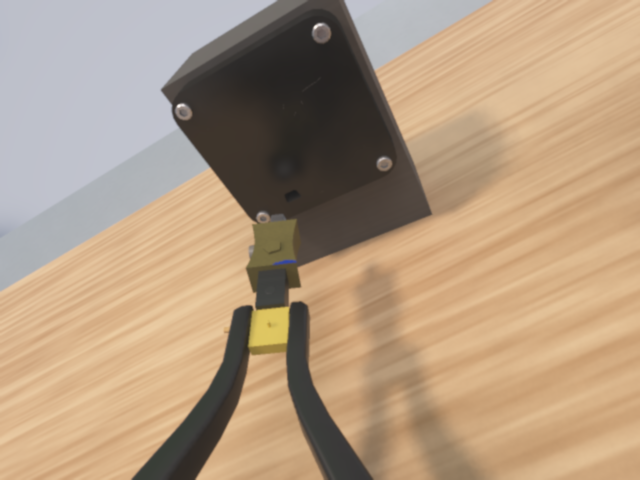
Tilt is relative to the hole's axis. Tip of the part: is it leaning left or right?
Left.

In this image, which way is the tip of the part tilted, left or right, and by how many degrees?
Left, 2 degrees

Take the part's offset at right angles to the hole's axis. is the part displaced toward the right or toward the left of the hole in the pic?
toward the left

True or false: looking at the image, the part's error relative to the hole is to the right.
False

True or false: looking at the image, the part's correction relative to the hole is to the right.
True

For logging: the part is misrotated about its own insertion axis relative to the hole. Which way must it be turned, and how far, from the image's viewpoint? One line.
counterclockwise 21 degrees

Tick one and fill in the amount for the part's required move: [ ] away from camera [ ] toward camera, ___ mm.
Toward camera, 1 mm

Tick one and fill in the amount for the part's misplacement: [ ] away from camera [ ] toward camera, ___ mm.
Away from camera, 1 mm

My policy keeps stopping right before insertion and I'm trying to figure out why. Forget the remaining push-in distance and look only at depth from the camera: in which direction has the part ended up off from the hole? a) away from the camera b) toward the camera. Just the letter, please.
a
